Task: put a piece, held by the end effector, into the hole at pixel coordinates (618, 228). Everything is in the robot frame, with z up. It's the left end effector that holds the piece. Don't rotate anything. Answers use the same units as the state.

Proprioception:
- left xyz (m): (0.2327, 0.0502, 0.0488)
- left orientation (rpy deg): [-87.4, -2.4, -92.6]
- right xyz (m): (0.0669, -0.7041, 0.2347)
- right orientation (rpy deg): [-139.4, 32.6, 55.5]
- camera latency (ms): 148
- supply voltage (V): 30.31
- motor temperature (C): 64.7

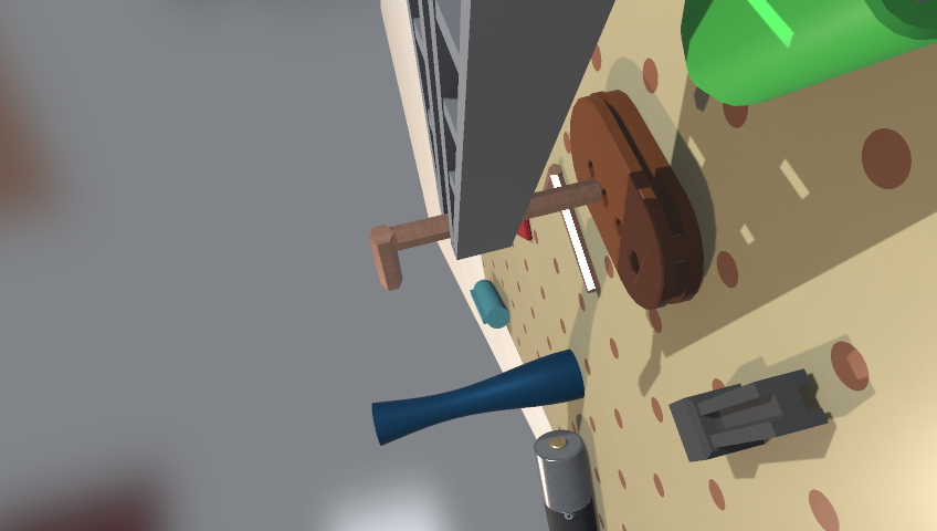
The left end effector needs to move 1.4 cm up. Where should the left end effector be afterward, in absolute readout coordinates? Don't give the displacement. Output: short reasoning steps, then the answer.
Now at (0.2327, 0.0502, 0.0488)
Move by (0.0000, 0.0000, 0.0140)
x: 0.2327 + 0.0000 = 0.2327
y: 0.0502 + 0.0000 = 0.0502
z: 0.0488 + 0.0140 = 0.0628
Answer: (0.2327, 0.0502, 0.0628)
